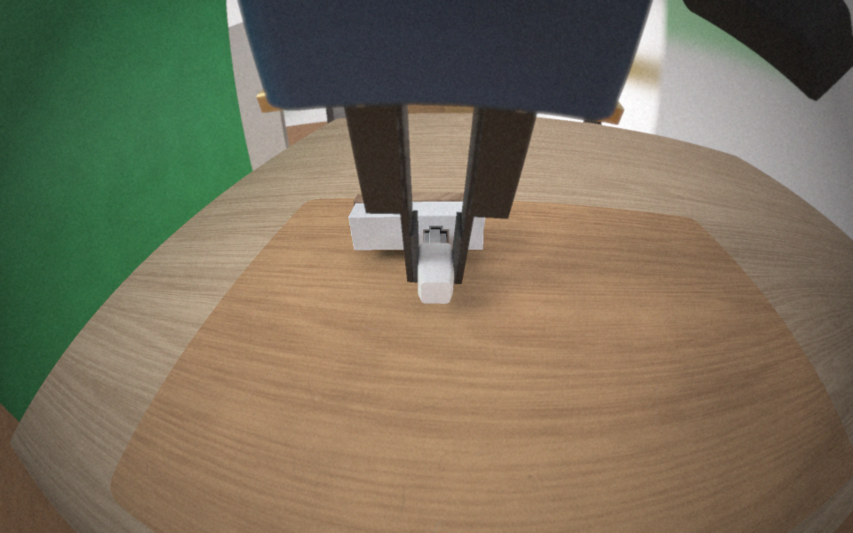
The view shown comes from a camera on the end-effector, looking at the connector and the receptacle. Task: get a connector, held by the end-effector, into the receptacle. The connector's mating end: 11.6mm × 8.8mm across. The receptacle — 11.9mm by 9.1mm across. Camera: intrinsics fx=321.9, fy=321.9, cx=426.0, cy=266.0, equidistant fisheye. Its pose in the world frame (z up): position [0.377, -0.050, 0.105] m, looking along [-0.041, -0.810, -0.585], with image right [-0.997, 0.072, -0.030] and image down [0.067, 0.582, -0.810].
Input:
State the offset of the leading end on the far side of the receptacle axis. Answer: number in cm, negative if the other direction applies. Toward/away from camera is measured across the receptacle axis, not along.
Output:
-0.03

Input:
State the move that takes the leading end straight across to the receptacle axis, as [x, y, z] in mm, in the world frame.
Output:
[-0.8, 0.1, -0.3]

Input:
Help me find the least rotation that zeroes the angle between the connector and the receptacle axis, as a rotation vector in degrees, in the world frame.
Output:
[1, 0, -2]

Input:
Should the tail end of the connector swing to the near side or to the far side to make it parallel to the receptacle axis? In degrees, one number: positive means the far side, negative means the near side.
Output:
0

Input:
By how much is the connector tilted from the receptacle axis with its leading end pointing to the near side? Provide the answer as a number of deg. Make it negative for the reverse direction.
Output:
0

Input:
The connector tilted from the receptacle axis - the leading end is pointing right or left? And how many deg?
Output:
2° left

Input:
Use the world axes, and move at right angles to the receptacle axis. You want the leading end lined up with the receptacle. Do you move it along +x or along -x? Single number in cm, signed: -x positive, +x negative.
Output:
0.08
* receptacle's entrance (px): (436, 236)
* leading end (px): (434, 238)
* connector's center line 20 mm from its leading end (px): (435, 261)
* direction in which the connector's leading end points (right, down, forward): [0.01, -0.59, 0.80]
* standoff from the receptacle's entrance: 0.27 cm
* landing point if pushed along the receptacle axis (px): (434, 236)
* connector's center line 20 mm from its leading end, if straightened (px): (433, 260)
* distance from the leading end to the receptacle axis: 0.08 cm
